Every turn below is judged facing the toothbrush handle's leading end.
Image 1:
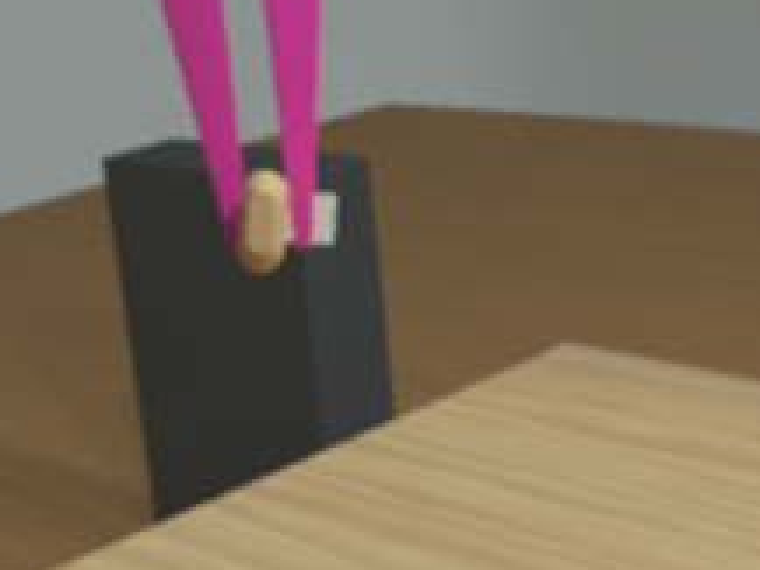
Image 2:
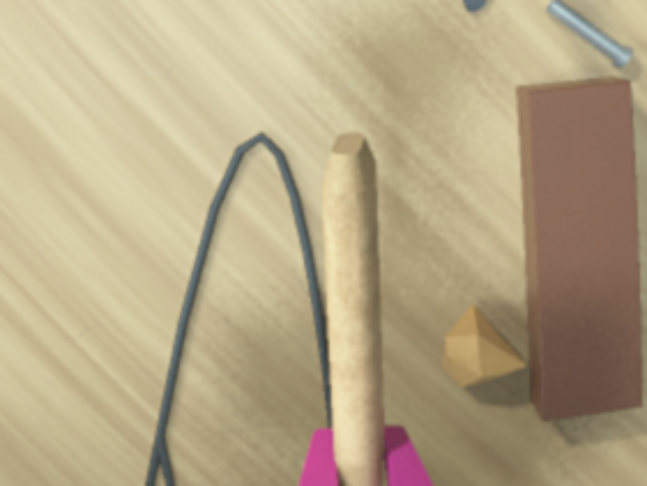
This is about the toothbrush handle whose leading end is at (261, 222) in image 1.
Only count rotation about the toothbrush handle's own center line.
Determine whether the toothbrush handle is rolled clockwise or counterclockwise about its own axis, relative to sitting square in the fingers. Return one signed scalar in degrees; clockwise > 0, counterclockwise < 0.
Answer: 11

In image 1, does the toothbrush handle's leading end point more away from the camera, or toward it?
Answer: toward

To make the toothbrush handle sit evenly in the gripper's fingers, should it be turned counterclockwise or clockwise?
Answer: counterclockwise
